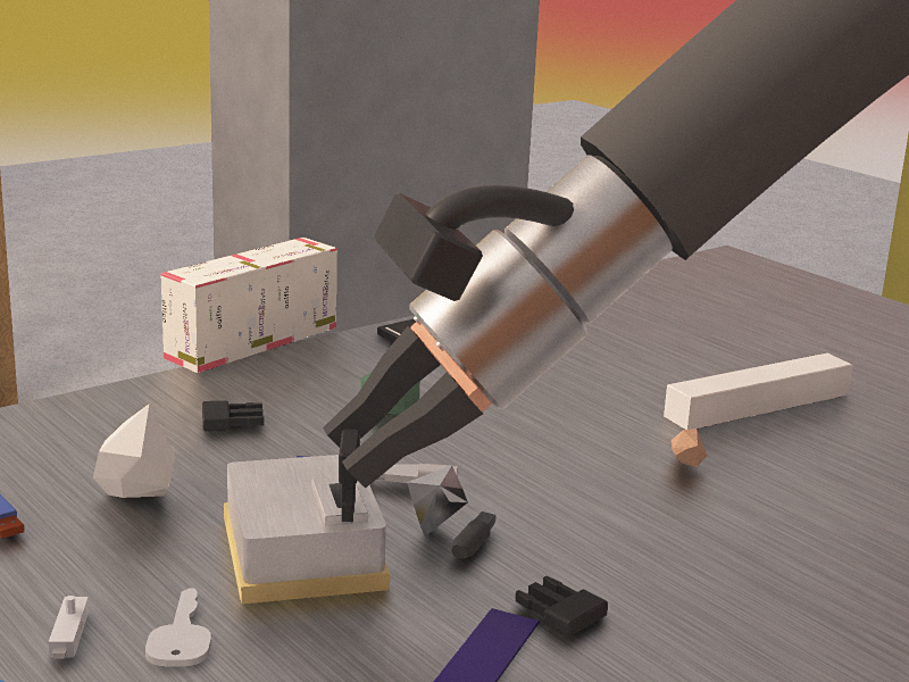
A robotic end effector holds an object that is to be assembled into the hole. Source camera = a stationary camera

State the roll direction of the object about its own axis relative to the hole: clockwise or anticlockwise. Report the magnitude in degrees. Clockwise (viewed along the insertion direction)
13 deg clockwise
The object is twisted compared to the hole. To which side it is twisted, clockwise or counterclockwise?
Clockwise
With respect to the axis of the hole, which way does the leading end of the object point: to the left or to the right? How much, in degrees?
0 deg
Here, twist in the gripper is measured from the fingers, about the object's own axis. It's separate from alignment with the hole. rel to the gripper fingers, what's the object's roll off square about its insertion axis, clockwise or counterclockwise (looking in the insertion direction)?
clockwise
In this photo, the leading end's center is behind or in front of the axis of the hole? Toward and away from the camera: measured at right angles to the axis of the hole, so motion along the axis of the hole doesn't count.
in front
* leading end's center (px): [348, 510]
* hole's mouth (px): [339, 495]
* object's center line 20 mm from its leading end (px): [349, 472]
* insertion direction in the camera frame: [-0.04, 0.93, 0.36]
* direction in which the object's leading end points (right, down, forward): [-0.04, 0.93, 0.36]
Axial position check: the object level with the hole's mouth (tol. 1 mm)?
yes
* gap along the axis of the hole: 0.4 mm
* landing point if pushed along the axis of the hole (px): [348, 511]
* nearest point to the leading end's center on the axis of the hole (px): [339, 494]
